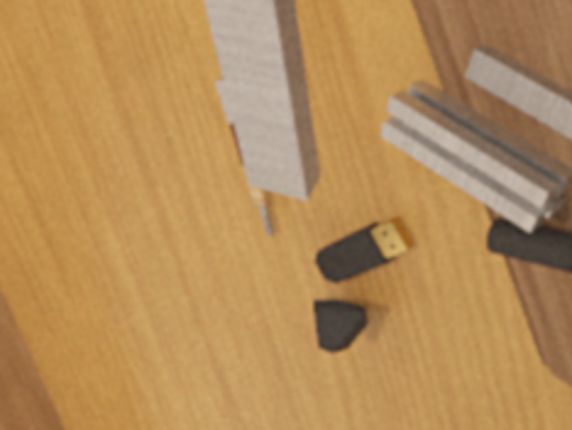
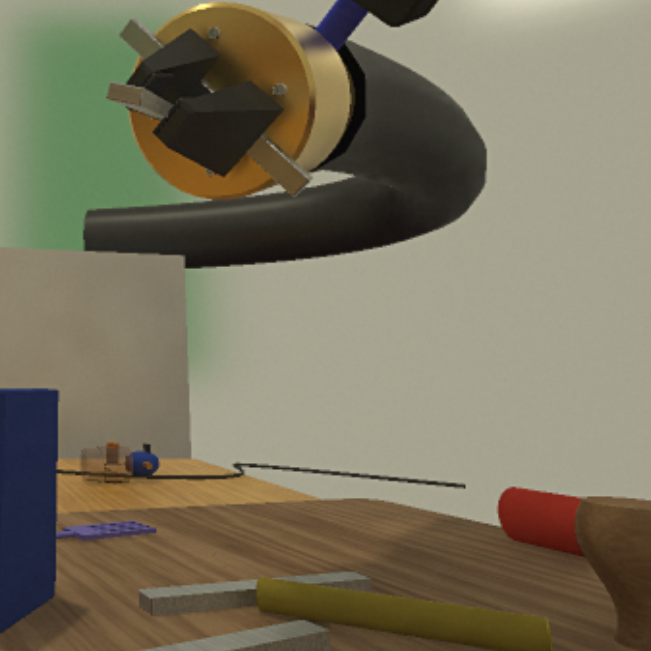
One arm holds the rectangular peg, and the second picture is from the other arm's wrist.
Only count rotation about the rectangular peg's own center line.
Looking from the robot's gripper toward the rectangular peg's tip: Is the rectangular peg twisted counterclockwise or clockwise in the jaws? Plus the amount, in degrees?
Clockwise, 30°
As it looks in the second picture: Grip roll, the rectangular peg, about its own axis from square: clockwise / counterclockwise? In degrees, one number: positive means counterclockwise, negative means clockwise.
30
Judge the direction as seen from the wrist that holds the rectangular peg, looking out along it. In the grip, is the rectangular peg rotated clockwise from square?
Yes
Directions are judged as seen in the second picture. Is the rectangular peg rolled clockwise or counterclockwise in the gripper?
Counterclockwise
